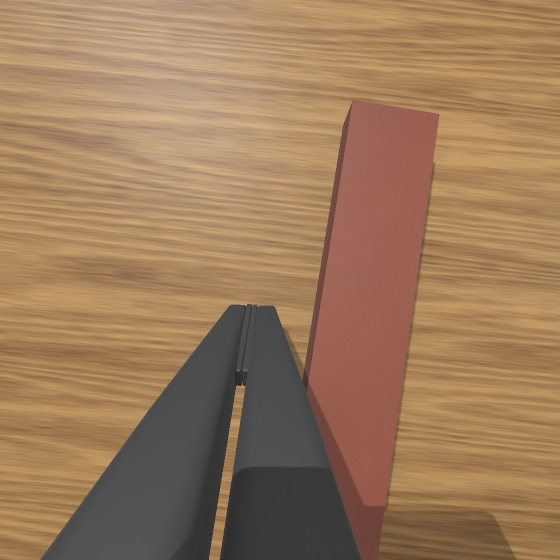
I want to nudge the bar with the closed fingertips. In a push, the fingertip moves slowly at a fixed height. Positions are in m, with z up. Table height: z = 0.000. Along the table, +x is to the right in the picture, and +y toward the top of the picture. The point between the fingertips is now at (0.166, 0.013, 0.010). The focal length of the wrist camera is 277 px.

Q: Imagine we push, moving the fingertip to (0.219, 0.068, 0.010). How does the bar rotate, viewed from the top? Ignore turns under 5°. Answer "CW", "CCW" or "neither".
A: CW

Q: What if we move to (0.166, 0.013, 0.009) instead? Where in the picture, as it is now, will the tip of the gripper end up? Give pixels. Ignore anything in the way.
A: (252, 310)

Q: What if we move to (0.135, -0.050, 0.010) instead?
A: (161, 490)
